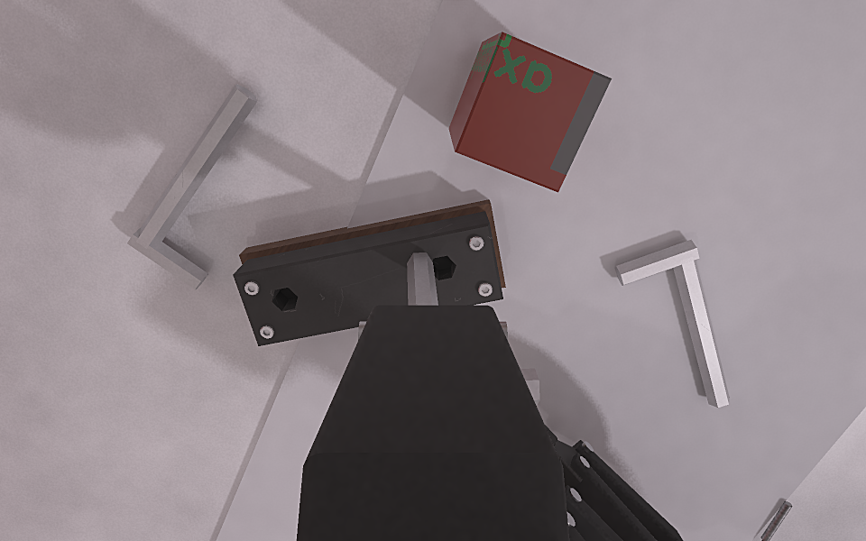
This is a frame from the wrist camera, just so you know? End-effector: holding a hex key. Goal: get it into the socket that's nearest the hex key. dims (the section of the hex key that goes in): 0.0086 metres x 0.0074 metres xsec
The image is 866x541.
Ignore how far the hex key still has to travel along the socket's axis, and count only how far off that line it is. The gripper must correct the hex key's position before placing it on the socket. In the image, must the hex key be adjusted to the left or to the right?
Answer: To the right

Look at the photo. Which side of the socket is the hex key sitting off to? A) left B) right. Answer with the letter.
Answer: A

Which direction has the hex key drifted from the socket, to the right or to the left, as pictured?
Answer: It has drifted to the left.

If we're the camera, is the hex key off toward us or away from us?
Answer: toward us

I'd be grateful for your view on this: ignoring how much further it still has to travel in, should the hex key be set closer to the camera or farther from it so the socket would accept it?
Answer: farther

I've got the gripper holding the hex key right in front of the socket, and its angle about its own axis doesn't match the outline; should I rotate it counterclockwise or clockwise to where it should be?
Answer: Rotate it 12° counterclockwise.

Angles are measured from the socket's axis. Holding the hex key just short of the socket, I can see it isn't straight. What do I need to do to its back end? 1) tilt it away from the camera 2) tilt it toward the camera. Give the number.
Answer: 2

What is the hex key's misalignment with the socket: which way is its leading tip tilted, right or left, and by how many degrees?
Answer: Left, 3 degrees

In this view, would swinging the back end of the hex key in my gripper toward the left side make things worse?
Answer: No

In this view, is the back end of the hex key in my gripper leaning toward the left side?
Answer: No
